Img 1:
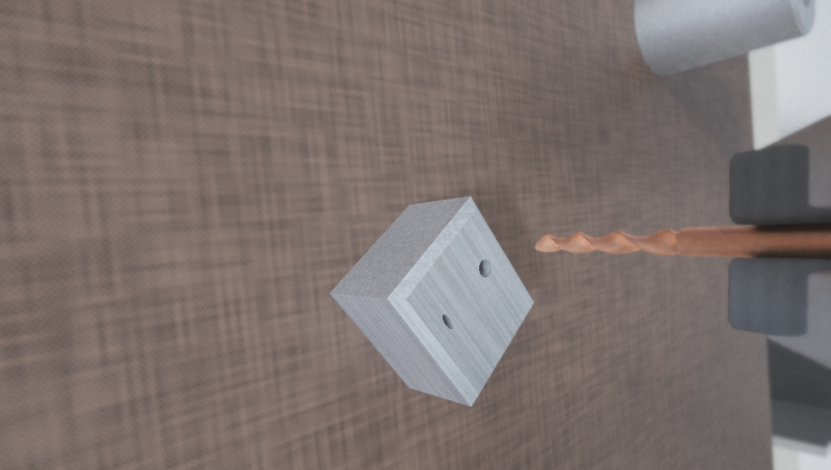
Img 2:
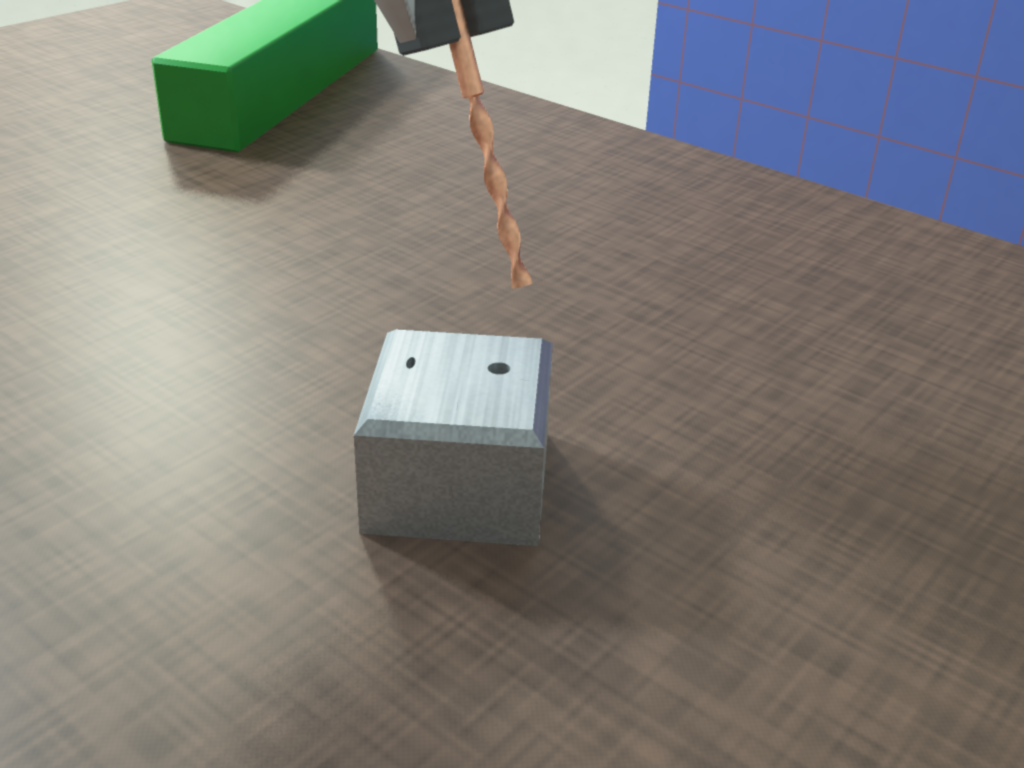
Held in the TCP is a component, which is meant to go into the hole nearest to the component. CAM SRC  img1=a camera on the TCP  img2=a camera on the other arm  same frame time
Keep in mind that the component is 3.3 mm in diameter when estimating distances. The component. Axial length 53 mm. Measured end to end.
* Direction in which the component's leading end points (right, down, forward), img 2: [0.24, 0.92, 0.31]
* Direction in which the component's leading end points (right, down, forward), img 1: [-0.34, 0.00, 0.94]
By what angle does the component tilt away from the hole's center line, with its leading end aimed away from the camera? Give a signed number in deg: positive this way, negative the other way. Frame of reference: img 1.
21
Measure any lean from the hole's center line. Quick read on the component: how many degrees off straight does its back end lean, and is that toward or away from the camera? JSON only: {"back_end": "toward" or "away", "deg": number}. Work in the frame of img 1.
{"back_end": "toward", "deg": 21}
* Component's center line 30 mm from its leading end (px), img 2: (472, 91)
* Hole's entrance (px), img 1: (485, 268)
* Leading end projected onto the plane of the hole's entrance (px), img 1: (484, 244)
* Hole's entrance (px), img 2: (499, 368)
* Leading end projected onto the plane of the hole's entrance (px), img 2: (519, 358)
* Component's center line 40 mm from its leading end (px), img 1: (778, 241)
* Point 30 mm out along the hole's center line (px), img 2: (503, 191)
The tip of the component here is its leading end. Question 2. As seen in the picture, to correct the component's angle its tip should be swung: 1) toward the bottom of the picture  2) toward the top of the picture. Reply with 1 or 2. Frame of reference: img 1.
1
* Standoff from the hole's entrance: 13.1 mm
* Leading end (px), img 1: (541, 242)
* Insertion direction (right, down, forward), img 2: [-0.03, 0.84, 0.54]
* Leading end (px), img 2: (522, 285)
